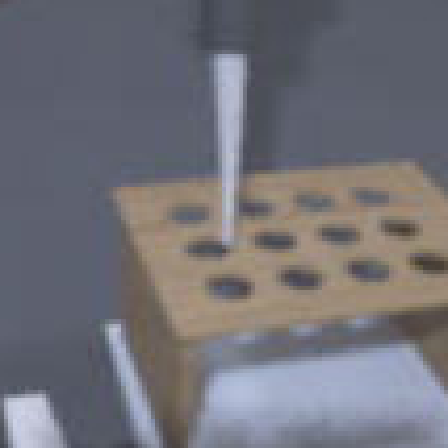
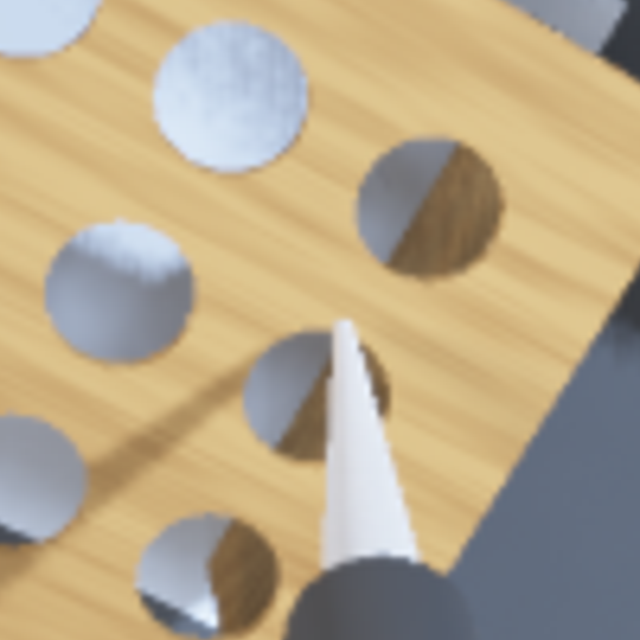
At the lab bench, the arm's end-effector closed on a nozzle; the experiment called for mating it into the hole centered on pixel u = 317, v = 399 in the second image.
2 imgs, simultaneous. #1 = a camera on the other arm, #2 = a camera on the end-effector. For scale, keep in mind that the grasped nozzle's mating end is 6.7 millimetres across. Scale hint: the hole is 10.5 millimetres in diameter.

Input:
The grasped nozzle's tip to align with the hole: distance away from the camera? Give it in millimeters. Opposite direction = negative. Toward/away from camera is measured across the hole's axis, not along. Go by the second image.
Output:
+5.9
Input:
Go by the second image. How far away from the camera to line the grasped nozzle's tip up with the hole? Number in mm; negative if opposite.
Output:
+5.9
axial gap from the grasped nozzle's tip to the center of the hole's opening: 4.2 mm
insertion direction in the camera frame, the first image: [0.05, 0.84, 0.55]
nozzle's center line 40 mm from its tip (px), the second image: [376, 614]
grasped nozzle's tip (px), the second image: [343, 327]
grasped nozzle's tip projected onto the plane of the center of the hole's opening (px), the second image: [336, 309]
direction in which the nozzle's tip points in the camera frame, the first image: [0.07, 0.90, 0.43]
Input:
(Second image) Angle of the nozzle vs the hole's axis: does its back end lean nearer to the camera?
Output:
no
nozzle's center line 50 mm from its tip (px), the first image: [228, 9]
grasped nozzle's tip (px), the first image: [227, 244]
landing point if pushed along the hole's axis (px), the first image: [226, 261]
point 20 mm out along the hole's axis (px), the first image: [212, 165]
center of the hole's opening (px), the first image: [207, 247]
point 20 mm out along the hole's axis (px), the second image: [350, 499]
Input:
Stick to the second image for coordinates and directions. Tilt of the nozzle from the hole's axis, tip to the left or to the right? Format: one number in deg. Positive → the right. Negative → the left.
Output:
+6
